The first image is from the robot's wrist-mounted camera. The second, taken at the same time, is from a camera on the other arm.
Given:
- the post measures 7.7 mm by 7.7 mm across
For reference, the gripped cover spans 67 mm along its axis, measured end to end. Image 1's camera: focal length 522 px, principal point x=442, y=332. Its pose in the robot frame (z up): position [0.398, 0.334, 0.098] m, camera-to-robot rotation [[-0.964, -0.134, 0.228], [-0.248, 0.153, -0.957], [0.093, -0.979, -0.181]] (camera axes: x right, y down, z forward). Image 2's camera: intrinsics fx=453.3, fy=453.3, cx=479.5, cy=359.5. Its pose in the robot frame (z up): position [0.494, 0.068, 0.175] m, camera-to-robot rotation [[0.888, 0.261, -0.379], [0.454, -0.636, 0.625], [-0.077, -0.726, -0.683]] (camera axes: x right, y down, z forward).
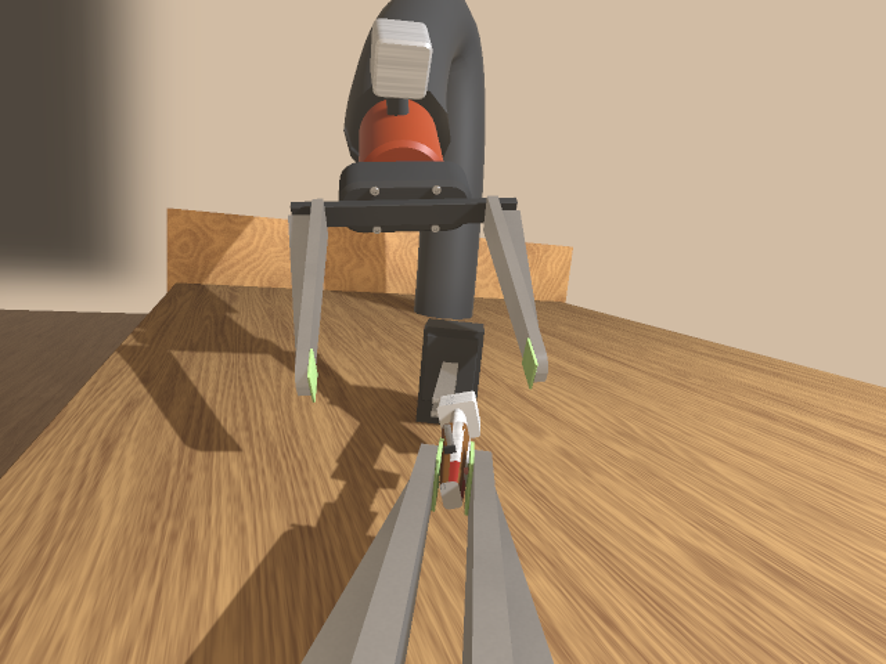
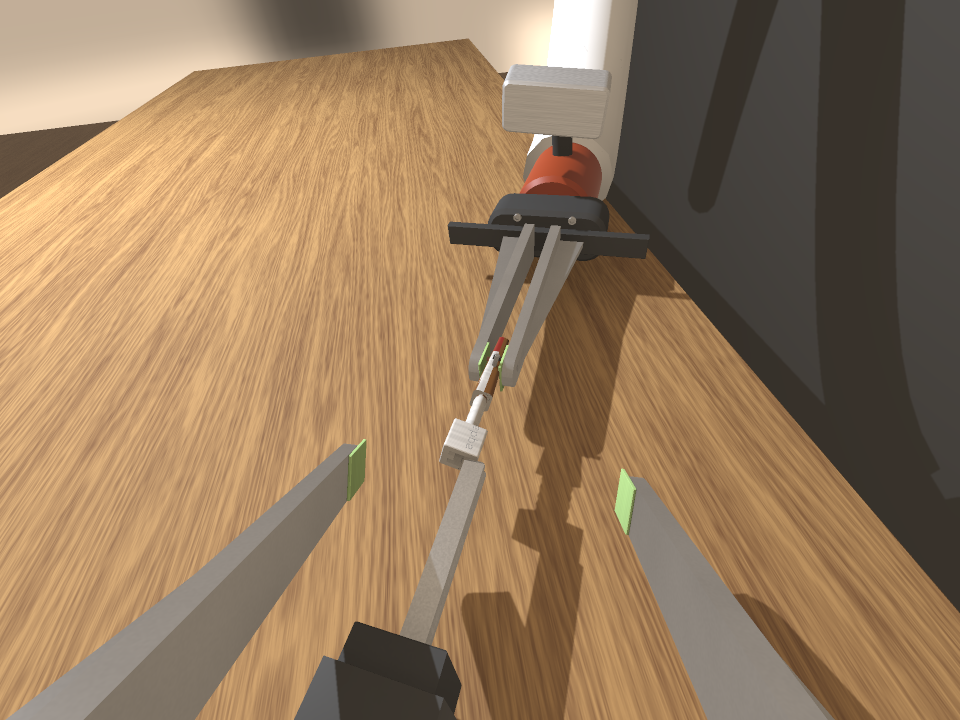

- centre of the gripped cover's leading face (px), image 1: x=460, y=410
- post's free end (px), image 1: x=441, y=409
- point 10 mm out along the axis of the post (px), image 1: x=439, y=418
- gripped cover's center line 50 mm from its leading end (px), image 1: x=454, y=466
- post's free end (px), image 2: x=476, y=465
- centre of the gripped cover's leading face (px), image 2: x=458, y=460
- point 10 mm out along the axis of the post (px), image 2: x=483, y=443
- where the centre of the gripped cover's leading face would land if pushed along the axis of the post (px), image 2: x=458, y=460
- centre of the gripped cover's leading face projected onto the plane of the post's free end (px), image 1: x=460, y=410
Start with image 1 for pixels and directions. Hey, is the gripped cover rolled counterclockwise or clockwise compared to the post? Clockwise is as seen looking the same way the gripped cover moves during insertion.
counterclockwise
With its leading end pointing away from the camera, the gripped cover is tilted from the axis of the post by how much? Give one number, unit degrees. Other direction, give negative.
0
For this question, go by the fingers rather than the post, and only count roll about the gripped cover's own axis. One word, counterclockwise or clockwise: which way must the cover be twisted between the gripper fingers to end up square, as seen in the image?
clockwise
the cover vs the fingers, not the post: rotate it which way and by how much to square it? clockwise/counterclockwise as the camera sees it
clockwise, 17°
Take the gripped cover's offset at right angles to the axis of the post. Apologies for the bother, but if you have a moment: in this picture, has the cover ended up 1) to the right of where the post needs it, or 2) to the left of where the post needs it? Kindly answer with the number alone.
1
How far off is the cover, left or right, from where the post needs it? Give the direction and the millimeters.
7.1 mm right
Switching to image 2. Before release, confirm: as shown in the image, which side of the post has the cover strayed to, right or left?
Left
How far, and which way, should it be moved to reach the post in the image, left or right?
6.9 mm right
